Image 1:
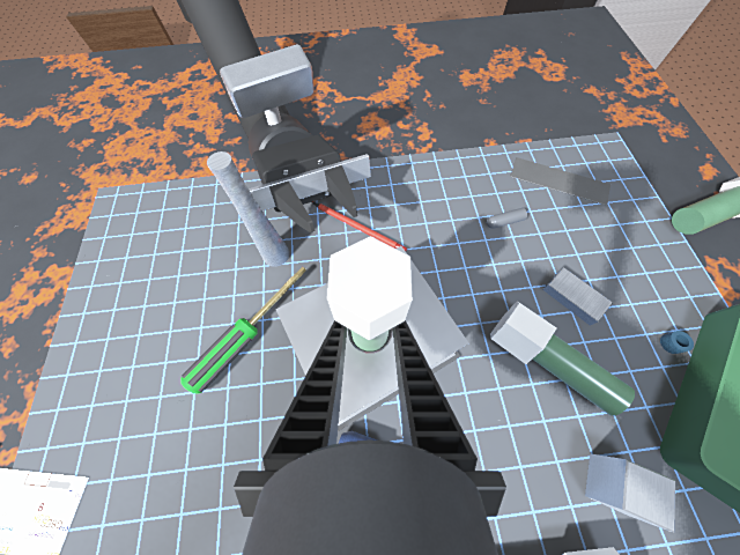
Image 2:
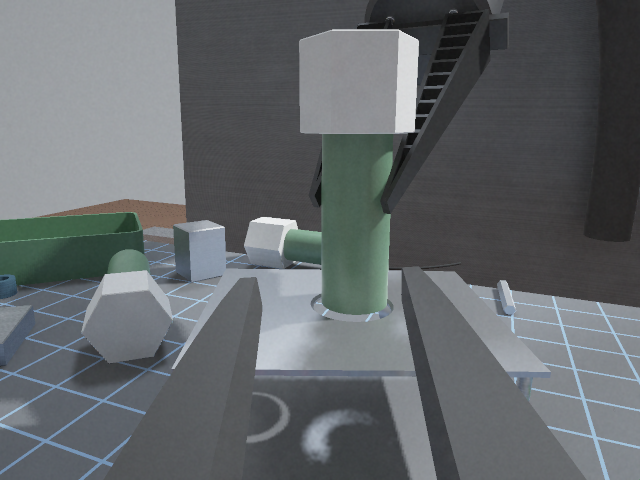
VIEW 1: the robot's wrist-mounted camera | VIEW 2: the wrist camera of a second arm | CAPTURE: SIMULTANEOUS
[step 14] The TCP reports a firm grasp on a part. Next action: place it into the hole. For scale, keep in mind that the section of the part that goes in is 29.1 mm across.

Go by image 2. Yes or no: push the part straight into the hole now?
Yes. It's lined up and straight, so slide it straight in.

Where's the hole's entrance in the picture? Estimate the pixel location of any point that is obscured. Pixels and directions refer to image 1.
(370, 330)

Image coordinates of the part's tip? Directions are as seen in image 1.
(370, 333)

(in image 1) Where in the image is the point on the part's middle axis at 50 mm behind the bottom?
(370, 313)

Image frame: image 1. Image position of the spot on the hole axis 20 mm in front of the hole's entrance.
(369, 323)

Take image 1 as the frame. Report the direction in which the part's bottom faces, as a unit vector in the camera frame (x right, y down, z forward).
[0.00, 0.42, 0.91]

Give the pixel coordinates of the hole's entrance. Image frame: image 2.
(351, 304)

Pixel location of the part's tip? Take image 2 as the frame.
(354, 301)

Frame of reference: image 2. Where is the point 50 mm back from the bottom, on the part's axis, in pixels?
(356, 190)

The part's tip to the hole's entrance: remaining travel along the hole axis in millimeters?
0.5 mm

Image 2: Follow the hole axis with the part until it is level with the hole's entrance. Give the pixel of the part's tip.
(354, 302)

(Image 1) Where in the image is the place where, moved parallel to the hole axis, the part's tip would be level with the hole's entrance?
(370, 333)
